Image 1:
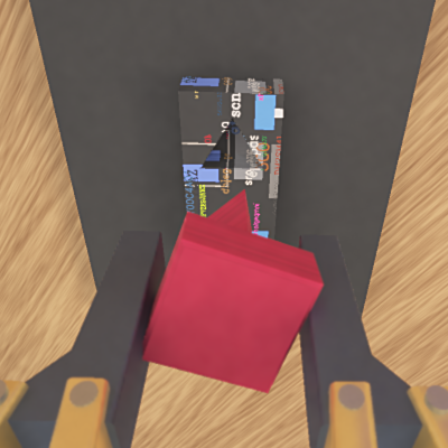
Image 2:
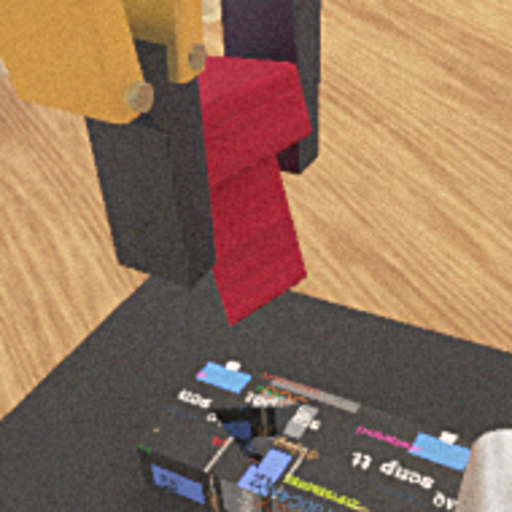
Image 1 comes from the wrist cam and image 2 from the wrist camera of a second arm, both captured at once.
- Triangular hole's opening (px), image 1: [232, 152]
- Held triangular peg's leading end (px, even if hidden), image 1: [229, 225]
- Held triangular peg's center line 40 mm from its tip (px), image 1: [228, 298]
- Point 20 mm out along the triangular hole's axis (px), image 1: [229, 181]
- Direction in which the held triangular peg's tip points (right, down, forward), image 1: [-0.06, -0.37, 0.93]
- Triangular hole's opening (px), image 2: [256, 425]
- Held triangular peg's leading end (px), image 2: [252, 297]
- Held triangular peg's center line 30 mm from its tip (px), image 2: [216, 175]
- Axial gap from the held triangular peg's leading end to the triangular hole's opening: 41 mm
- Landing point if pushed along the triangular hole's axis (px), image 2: [265, 425]
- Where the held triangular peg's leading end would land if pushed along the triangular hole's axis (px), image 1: [234, 158]
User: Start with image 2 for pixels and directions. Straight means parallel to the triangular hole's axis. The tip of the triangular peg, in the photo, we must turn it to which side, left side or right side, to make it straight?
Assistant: left
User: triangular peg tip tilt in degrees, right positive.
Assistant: 10
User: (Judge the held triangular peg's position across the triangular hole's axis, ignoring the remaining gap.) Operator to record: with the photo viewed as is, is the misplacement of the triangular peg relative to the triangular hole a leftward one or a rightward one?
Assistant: Rightward
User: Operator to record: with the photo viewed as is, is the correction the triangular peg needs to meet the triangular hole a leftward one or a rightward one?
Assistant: Leftward
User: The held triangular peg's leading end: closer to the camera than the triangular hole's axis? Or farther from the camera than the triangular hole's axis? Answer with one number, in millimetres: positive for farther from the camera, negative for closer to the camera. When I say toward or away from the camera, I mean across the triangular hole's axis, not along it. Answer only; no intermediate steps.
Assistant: 0
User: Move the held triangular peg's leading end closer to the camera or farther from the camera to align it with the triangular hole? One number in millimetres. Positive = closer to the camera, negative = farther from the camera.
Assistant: 0
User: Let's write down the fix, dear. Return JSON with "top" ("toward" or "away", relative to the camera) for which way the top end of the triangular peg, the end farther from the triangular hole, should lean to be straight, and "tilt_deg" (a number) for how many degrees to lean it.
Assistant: {"top": "toward", "tilt_deg": 9}
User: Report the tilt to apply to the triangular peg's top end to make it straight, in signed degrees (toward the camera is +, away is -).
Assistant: +9°
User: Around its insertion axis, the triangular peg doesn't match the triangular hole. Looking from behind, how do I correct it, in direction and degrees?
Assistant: Counter-clockwise by 20°
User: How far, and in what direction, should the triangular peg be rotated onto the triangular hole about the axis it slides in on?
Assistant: 20 degrees counterclockwise
